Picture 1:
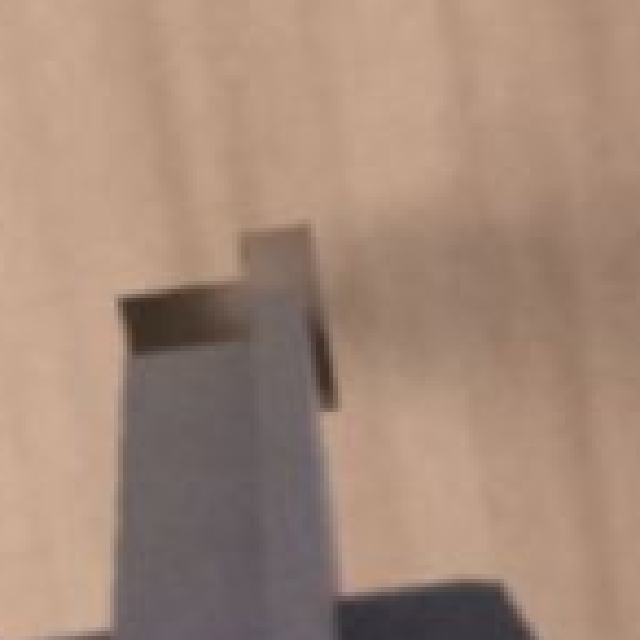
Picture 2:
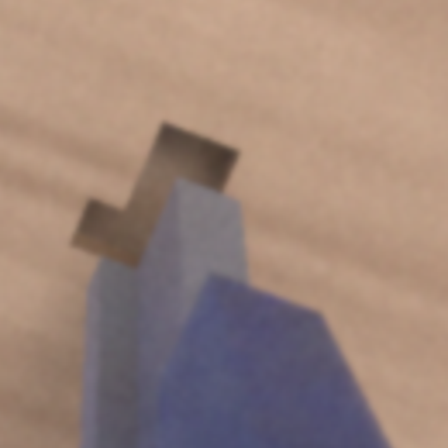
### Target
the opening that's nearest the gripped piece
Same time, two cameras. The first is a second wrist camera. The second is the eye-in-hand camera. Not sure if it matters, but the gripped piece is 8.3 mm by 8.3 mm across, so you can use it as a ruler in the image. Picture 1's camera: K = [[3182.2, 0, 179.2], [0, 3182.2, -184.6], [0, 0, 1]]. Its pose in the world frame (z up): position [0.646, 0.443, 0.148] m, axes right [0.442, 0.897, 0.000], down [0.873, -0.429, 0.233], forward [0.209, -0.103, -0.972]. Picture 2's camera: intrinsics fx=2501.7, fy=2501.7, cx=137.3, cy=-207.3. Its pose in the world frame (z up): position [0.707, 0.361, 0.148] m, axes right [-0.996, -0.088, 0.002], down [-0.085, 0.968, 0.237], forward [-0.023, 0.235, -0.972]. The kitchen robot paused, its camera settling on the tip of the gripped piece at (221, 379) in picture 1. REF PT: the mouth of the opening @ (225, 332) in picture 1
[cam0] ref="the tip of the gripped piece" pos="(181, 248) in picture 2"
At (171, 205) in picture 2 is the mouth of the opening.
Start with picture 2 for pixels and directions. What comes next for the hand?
It's lined up and straight, so slide it straight in.
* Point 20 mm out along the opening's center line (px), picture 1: (231, 524)
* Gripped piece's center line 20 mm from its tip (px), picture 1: (228, 589)
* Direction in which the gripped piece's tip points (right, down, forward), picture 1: [0.00, -0.23, 0.97]
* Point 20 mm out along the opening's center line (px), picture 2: (177, 358)
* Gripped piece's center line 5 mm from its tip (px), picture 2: (182, 286)
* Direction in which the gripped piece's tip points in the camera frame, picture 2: [0.00, -0.24, 0.97]
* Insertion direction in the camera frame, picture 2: [0.00, -0.24, 0.97]
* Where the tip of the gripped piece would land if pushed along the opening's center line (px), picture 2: (179, 204)
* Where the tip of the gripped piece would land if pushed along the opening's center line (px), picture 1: (220, 324)
